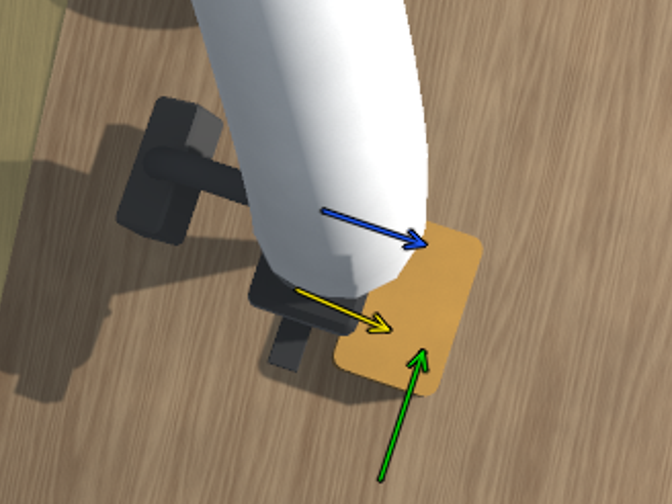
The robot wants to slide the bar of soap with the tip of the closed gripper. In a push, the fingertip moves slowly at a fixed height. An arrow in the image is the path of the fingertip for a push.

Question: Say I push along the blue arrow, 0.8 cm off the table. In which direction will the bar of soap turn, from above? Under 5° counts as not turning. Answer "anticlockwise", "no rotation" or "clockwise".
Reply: clockwise
